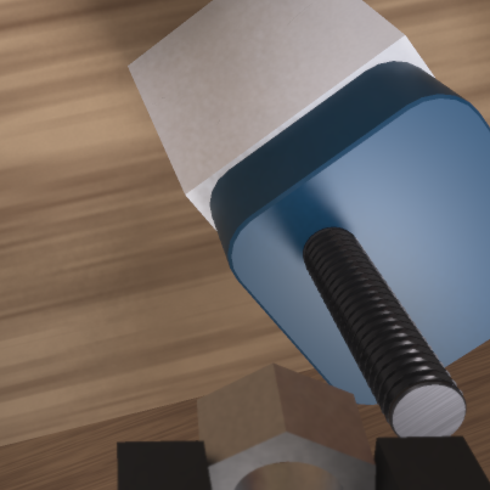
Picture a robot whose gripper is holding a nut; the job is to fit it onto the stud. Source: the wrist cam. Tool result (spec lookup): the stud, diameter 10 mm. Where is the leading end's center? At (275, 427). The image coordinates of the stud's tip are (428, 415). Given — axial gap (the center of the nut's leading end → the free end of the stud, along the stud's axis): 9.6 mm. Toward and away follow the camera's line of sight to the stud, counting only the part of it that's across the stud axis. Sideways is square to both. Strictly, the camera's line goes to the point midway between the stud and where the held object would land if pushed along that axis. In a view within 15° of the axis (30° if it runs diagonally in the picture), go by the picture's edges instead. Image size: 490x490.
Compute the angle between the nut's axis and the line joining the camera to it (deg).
49°
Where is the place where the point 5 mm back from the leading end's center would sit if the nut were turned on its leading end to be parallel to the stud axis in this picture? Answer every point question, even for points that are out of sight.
(288, 466)
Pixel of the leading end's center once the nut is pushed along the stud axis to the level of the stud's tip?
(254, 364)
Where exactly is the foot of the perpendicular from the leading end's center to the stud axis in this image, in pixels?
(468, 481)
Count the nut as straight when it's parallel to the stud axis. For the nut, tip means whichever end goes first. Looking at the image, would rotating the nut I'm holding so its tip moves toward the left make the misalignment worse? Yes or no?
No
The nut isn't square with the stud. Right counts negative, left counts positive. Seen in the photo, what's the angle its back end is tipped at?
8°
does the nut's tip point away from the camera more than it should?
no
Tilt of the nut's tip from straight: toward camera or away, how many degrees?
Toward, 2°
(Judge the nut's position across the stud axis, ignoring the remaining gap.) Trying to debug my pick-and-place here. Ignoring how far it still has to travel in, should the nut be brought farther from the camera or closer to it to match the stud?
Farther
